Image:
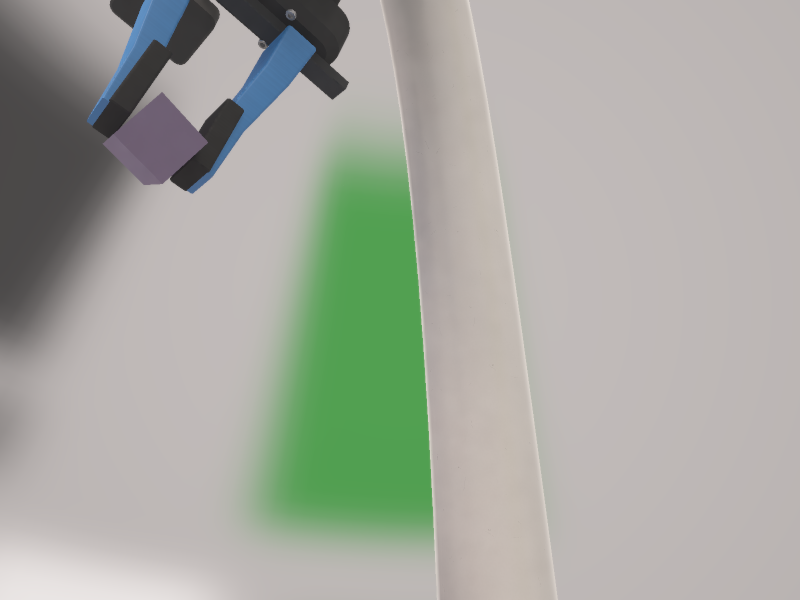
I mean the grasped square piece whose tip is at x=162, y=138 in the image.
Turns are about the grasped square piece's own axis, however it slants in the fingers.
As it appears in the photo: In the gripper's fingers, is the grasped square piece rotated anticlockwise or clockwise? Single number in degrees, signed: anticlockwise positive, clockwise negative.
-12
